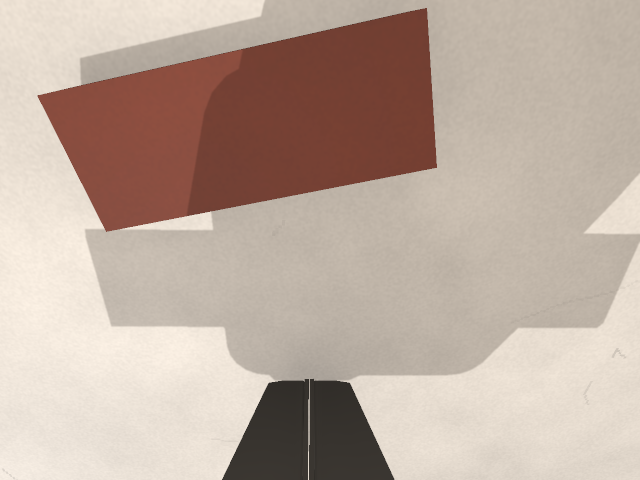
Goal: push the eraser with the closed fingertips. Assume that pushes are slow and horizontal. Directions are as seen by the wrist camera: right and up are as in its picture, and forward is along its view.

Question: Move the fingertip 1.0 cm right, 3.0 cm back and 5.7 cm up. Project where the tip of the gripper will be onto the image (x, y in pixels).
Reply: (364, 103)

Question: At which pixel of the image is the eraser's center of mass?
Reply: (252, 125)

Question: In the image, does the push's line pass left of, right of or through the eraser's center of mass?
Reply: Right of it

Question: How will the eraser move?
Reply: It slides, and turns counterclockwise by about 30° (seen from above).
